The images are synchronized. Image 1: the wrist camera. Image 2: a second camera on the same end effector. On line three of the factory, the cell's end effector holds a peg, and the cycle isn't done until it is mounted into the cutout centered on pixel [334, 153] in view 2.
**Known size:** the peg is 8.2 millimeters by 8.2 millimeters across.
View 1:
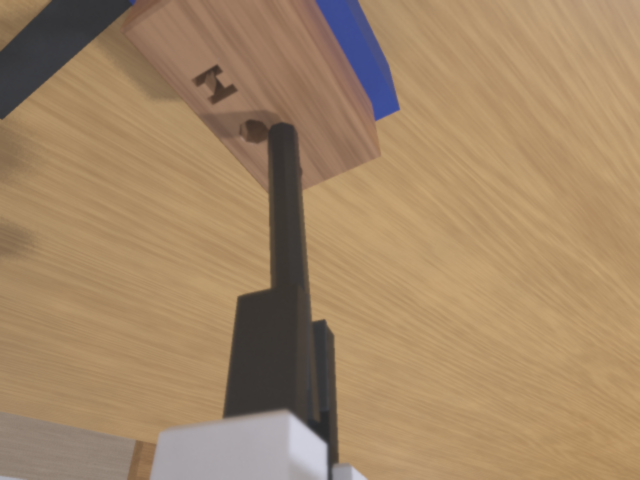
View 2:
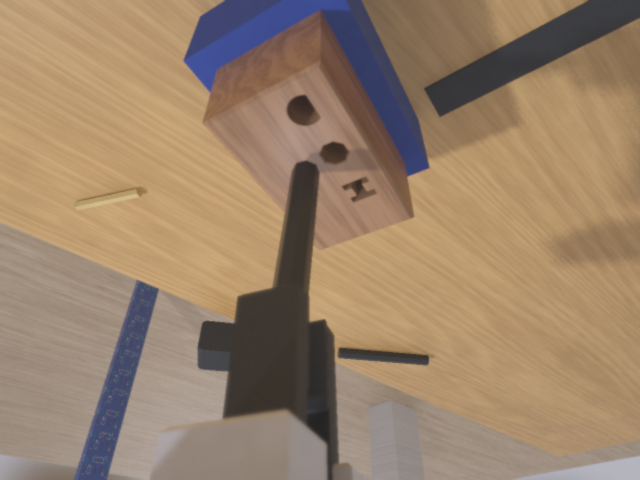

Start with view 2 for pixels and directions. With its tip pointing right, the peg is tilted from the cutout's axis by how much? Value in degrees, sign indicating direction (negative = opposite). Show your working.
Tip at [305, 171]
30 mm back along its center line: [297, 237]
If it were straight, that would be at [303, 245]
The difference has a component of 5.7 px left
At about 3.69 px/mm, that's 5.7 / 3.69 = 1.5 mm
Its rear end leans asin(1.5 / 30) = 3° that way, so its tip points right
Answer: 3
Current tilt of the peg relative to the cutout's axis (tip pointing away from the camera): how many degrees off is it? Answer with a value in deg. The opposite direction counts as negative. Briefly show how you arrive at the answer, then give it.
If it were straight, the peg would be seen about 42° from end-on
It's seen about 36° from end-on
Its rear end leans 42 - 36 = 6° toward the camera, so its tip points away from the camera
Answer: 6
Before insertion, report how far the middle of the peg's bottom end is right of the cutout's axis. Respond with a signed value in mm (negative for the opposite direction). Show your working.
Tip at [305, 171], cutout at [334, 153]
Gap along the axis ≈ 5.0 mm
Pushed straight in, it lands at [306, 161]
Its miss has a component of 28.2 px left
Scale that way ≈ 3.12 px/mm
Offset = 28.2 / 3.12 = 9.0 mm
Answer: -9.0
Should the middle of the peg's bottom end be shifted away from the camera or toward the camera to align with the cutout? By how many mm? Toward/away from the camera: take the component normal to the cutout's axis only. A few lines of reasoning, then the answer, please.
View 2: tip at [305, 171], cutout at [334, 153]
View 1: tip at [282, 133], cutout at [253, 132]
Let g be the gap along the axis, d the offset away from view 2's camera, and s the offset to the right in view 2
s ≈ -9.1 mm
In view 2 it looks 5.3 mm out along the axis: 0.64 g + 0.77 d + 0.04 s = 5.3
In view 1 it looks -1.0 mm out along the axis: 0.6 g - 0.79 d + 0.16 s = -1.0
Solving: g = 5.0 mm, d = 3.2 mm
Answer: 3.2 mm toward
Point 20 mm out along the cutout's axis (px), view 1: [248, 176]
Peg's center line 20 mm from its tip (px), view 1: [285, 185]
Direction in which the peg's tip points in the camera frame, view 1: [-0.08, -0.82, 0.57]
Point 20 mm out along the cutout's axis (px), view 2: [335, 198]
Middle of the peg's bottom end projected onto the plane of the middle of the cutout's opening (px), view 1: [283, 123]
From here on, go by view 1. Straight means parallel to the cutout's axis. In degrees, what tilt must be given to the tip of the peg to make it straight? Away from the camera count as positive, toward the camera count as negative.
+6°
